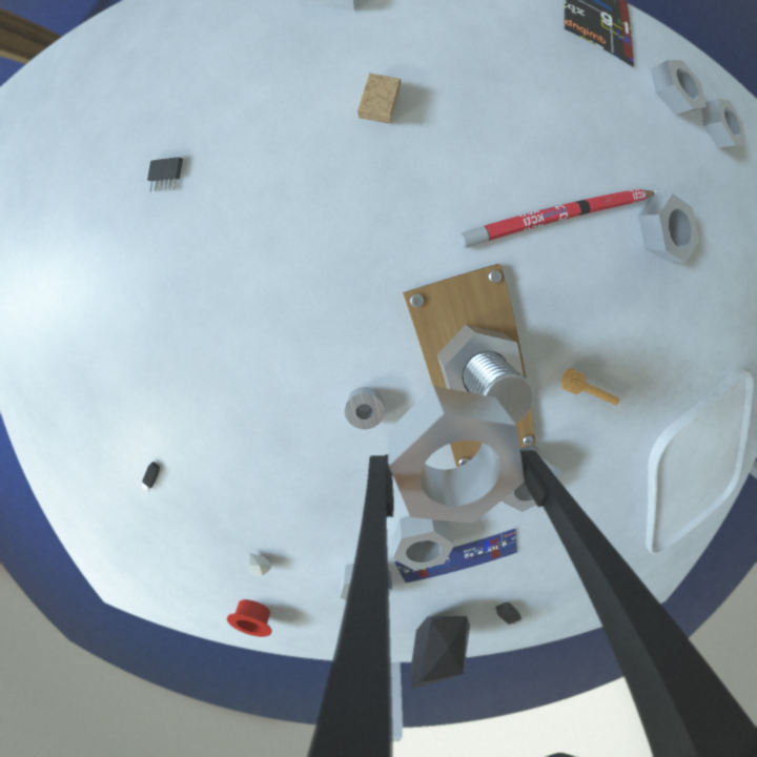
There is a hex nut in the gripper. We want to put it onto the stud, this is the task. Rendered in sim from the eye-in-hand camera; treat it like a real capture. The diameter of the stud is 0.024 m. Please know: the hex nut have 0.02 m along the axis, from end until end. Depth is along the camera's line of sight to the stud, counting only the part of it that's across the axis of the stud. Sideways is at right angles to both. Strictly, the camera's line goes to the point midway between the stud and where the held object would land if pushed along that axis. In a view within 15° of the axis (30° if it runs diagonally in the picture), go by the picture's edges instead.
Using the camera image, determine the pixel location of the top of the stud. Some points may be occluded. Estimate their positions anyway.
(508, 401)
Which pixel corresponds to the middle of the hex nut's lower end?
(449, 440)
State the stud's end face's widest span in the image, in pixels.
53
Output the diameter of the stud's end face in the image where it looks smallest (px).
44
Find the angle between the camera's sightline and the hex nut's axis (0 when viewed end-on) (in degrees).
33
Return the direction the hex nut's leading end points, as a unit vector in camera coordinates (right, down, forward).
[0.01, -0.35, 0.94]
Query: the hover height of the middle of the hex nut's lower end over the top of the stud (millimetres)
18
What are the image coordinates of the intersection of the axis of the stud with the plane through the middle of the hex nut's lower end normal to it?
(525, 422)
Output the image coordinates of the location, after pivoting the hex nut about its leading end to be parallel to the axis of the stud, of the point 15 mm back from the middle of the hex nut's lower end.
(457, 465)
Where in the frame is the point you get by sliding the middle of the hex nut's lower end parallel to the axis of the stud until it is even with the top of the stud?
(440, 417)
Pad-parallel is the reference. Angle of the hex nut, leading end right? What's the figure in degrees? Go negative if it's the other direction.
0
